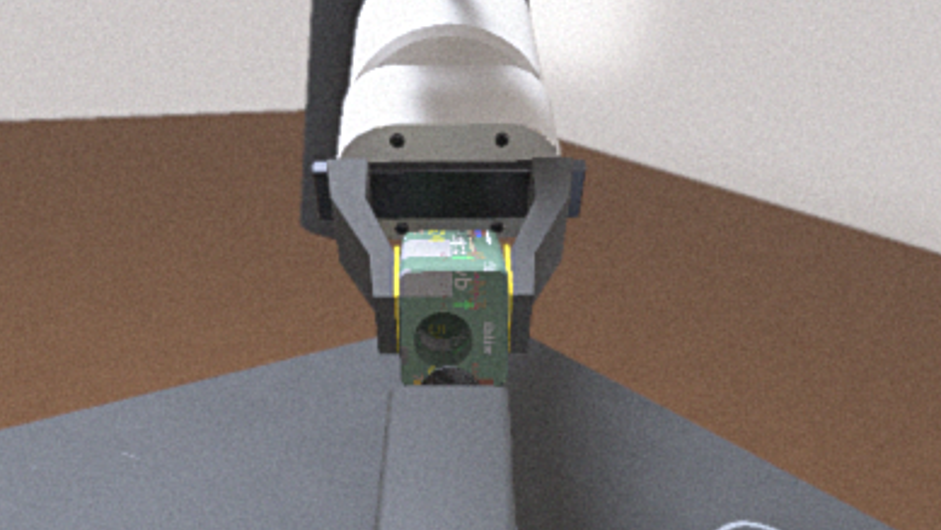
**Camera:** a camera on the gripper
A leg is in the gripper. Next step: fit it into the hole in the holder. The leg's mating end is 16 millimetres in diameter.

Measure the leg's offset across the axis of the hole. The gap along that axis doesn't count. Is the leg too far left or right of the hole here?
right

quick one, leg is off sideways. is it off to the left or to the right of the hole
to the right

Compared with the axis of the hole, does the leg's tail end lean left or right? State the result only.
Left

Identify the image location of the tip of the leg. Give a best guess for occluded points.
[450, 395]

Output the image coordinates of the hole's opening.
[443, 340]

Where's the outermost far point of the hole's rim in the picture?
[444, 368]

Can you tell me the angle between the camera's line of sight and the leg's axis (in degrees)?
25°

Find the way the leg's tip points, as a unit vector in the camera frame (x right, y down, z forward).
[0.02, -0.38, 0.92]

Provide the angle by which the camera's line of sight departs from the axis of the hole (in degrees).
21°

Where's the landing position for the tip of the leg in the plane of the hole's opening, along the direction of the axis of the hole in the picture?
[448, 343]
